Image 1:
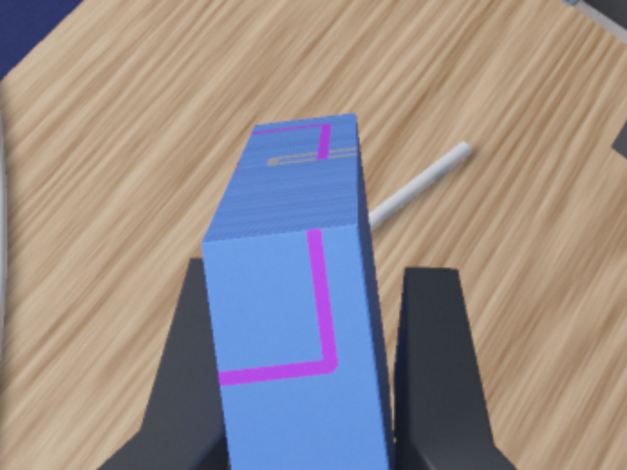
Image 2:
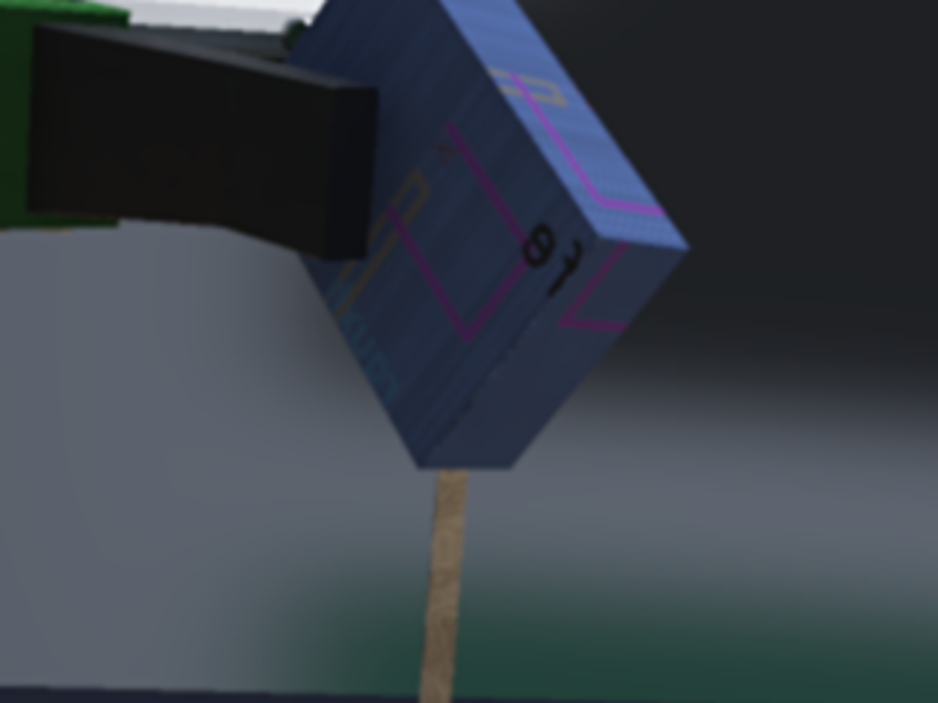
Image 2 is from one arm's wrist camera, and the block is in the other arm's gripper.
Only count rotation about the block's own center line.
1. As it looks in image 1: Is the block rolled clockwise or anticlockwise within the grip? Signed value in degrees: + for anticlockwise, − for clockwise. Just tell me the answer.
10

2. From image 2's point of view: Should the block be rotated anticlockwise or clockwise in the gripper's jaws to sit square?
Anticlockwise

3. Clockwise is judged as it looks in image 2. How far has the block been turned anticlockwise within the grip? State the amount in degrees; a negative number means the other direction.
-10

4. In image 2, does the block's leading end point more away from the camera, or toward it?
Toward

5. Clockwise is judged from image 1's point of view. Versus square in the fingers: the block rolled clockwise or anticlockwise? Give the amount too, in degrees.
Anticlockwise, 10 degrees
